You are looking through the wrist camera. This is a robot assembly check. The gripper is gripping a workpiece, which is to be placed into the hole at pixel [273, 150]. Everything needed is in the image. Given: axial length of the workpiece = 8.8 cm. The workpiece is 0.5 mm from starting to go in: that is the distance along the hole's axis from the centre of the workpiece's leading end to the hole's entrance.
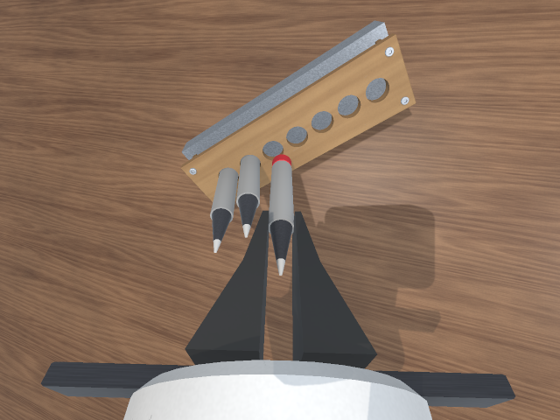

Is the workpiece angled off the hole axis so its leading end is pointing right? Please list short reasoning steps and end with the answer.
Leading end at (281, 162)
50 mm back along its center line: (281, 211)
If it were straight, that would be at (288, 210)
The difference has a component of 7.1 px left
At about 2.07 px/mm, that's 7.1 / 2.07 = 3.4 mm
Its rear end leans asin(3.4 / 50) = 4° that way, so its leading end points right
Answer: Yes
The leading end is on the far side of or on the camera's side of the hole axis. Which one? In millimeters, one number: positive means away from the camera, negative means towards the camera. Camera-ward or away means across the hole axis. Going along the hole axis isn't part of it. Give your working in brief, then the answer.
Leading end at (281, 162), hole at (273, 150)
Gap along the axis ≈ 0.5 mm
Pushed straight in, it lands at (281, 161)
Its miss has a component of 11.8 px away from the camera
Scale that way ≈ 1.46 px/mm
Offset = 11.8 / 1.46 = 8.1 mm
Answer: 8.1
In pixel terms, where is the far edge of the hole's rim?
(274, 160)
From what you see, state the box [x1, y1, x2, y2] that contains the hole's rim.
[262, 141, 283, 160]
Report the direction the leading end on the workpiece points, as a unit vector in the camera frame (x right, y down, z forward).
[0.01, -0.60, 0.80]
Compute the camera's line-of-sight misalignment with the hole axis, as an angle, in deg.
25°
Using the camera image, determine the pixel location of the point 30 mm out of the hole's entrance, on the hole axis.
(275, 175)
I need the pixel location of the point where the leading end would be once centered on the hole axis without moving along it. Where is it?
(273, 151)
